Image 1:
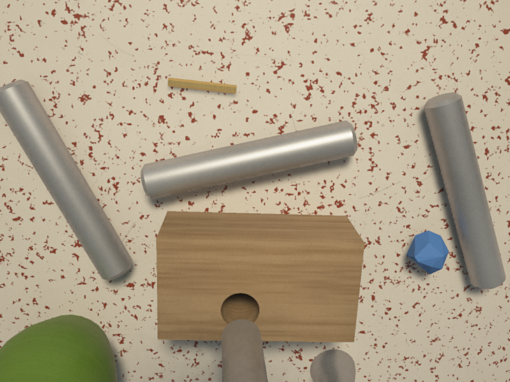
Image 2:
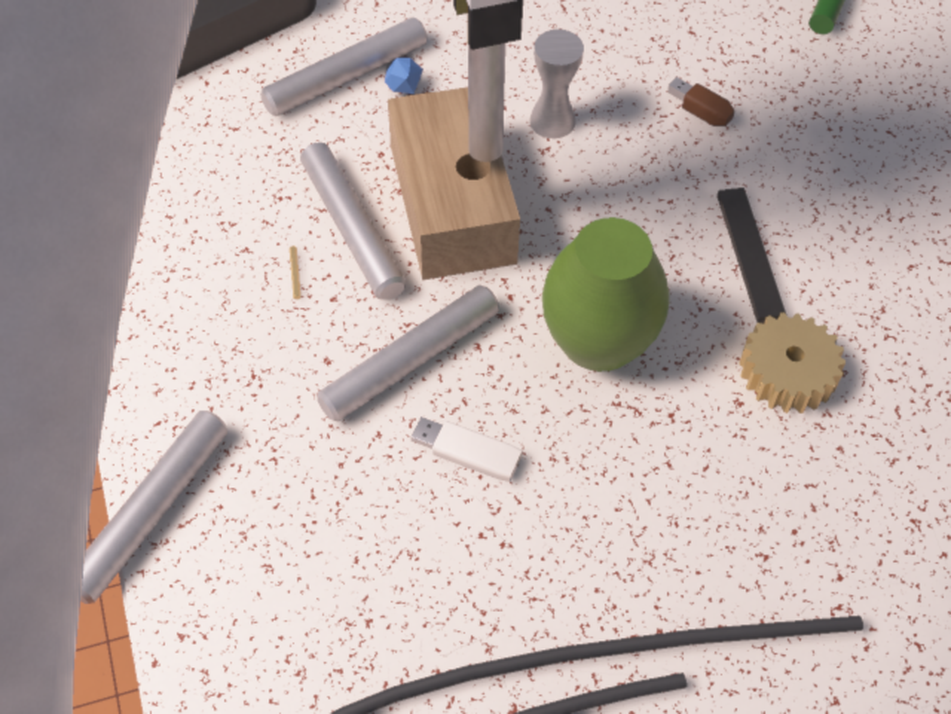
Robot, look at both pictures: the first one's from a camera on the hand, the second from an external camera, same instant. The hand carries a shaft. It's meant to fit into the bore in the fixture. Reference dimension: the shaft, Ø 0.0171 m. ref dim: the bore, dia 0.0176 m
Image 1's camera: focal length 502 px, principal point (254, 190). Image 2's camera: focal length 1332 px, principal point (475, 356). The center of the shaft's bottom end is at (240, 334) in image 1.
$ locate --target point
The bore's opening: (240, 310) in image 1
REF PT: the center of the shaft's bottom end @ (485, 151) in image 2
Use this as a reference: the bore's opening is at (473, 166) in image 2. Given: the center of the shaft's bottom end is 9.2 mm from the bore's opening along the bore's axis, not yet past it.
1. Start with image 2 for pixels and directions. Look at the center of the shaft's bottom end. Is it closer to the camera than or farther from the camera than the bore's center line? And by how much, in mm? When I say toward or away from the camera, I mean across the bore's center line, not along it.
Farther, 1.9 mm
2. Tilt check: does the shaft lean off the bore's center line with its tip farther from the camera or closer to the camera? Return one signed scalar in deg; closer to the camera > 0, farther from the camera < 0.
2
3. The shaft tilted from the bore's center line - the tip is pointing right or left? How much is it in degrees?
Right, 1°
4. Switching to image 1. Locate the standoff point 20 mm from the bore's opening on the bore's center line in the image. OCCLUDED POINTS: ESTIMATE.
(240, 334)
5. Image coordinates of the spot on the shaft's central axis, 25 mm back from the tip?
(243, 369)
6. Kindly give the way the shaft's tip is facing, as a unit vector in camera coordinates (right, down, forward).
[-0.07, -0.27, 0.96]
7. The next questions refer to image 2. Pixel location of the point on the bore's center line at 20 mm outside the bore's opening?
(473, 139)
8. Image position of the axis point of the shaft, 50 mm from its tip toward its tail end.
(486, 77)
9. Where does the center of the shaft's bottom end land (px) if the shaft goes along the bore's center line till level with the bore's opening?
(485, 163)
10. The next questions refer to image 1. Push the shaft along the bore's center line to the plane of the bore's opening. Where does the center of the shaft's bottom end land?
(240, 323)
